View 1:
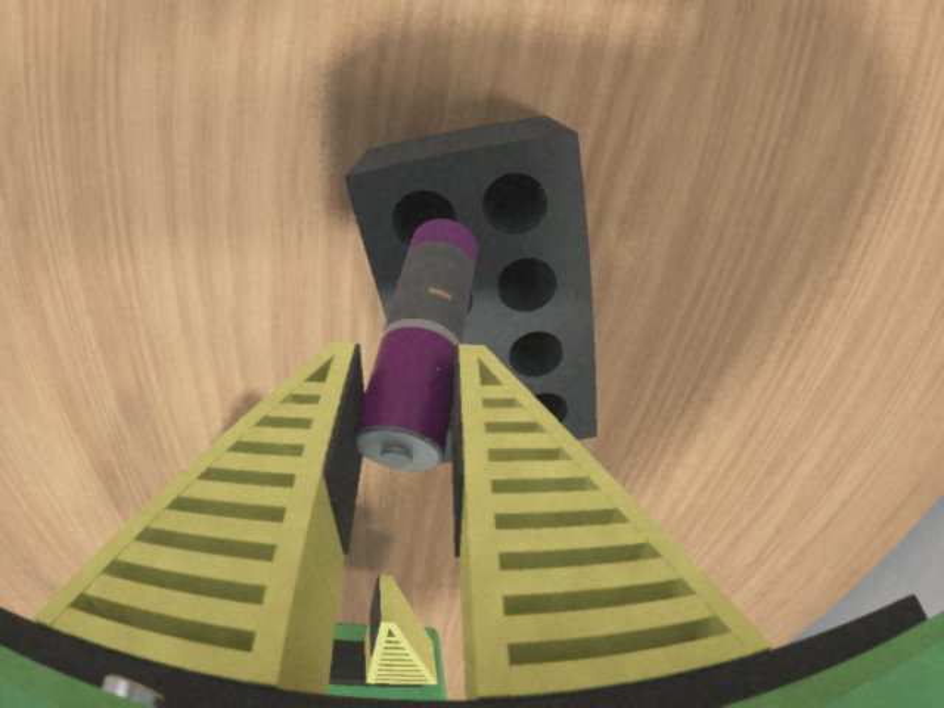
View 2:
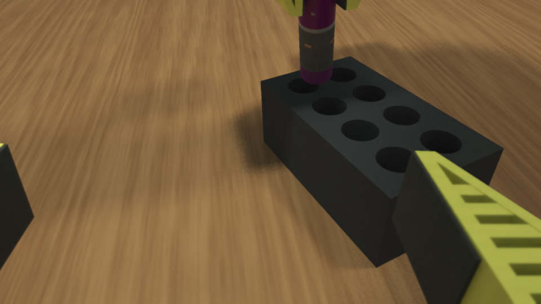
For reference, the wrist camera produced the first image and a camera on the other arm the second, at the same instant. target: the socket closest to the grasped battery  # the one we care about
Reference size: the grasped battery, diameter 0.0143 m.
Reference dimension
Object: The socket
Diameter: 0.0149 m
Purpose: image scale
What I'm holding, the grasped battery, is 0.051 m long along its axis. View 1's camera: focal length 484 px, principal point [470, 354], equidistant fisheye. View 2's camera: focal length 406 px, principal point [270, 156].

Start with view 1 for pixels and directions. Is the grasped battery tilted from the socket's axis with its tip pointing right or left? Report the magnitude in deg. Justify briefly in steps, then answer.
Tip at [444, 244]
50 mm back along its center line: [397, 452]
If it were straight, that would be at [444, 386]
The difference has a component of 44.2 px left
At about 7.13 px/mm, that's 44.2 / 7.13 = 6.2 mm
Its rear end leans asin(6.2 / 50) = 7° that way, so its tip points right
Answer: 7° right

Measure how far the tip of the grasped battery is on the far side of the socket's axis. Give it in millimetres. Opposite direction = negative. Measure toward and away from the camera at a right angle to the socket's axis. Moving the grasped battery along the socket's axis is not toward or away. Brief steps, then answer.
View 1: tip at [444, 244], socket at [424, 221]
View 2: tip at [316, 73], socket at [303, 85]
Let g be the gap along the axis, d the offset away from view 1's camera, and s the offset to the right in view 1
s ≈ 5.0 mm
In view 1 it looks 4.4 mm out along the axis: 0.32 g + 0.95 d - 0.07 s = 4.4
In view 2 it looks 5.5 mm out along the axis: 0.88 g - 0.46 d + 0.13 s = 5.5
Solving: g = 6.9 mm, d = 2.7 mm
Answer: 2.7

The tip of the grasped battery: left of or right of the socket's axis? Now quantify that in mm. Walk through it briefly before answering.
Tip at [444, 244], socket at [424, 221]
Gap along the axis ≈ 7.0 mm
Pushed straight in, it lands at [444, 233]
Its miss has a component of 21.7 px right
Scale that way ≈ 4.36 px/mm
Offset = 21.7 / 4.36 = 5.0 mm
Answer: 5.0 mm right

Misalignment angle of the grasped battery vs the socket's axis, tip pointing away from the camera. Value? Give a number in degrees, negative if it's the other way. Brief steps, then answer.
If it were straight, the grasped battery would be seen about 21° from end-on
It's seen about 39° from end-on
Its rear end leans 39 - 21 = 18° away from the camera, so its tip points toward the camera
Answer: -18

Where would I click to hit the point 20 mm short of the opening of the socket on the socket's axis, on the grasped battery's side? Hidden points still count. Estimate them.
[419, 254]

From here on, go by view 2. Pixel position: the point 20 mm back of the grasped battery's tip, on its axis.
[316, 38]

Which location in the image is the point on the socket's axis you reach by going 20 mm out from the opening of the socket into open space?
[304, 44]

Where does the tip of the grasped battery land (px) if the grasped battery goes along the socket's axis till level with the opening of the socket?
[315, 86]
